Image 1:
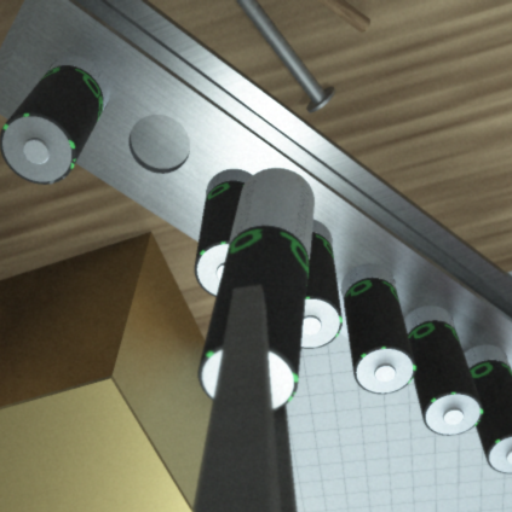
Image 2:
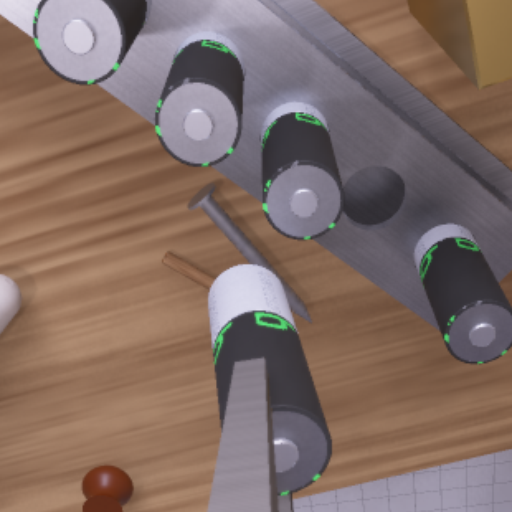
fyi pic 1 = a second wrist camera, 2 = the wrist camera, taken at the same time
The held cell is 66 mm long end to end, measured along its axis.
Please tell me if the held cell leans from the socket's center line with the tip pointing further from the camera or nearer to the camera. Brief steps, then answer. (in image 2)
If it were straight, the held cell would be seen about 27° from end-on
It's seen about 23° from end-on
Its back end leans 27 - 23 = 4° nearer to the camera, so its tip points further from the camera
Answer: further

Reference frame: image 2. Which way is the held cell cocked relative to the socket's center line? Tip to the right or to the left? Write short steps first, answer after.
Tip at [246, 300]
50 mm back along its center line: [269, 408]
If it were straight, that would be at [244, 426]
The difference has a component of 27.8 px to the right
At about 5.4 px/mm, that's 27.8 / 5.4 = 5.1 mm
Its back end leans asin(5.1 / 50) = 6° that way, so its tip points to the left
Answer: left

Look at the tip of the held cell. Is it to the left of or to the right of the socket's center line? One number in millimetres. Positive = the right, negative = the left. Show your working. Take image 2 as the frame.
Tip at [246, 300], socket at [373, 198]
Gap along the axis ≈ 50.7 mm
Pushed straight in, it lands at [248, 218]
Its miss has a component of 127.1 px to the left
Scale that way ≈ 3.53 px/mm
Offset = 127.1 / 3.53 = 36.0 mm
Answer: -36.0
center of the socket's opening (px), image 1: [159, 144]
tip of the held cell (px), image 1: [277, 200]
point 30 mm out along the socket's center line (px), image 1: [146, 185]
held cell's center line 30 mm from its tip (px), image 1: [266, 270]
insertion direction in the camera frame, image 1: [0.01, -0.60, 0.80]
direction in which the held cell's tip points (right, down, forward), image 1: [0.10, -0.65, 0.75]
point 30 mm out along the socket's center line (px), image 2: [387, 241]
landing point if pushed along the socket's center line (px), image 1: [276, 127]

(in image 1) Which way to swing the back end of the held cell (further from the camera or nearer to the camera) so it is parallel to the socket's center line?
nearer

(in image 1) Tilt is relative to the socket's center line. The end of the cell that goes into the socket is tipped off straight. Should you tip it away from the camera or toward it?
away
